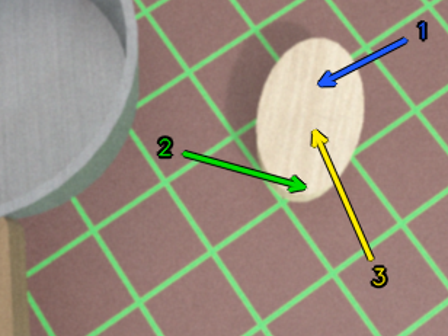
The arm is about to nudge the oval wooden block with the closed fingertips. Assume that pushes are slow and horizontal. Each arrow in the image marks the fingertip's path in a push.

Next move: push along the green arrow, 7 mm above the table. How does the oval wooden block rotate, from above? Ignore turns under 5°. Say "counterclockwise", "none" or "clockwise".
counterclockwise
